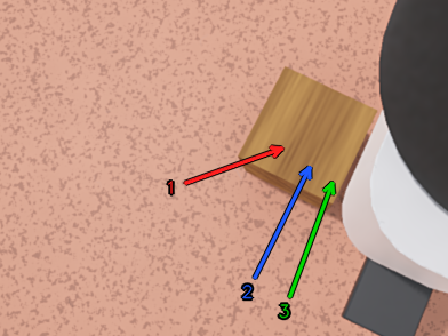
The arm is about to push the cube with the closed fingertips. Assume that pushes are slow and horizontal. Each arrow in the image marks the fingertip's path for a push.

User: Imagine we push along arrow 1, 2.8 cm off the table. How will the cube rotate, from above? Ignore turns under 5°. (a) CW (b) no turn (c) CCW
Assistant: b
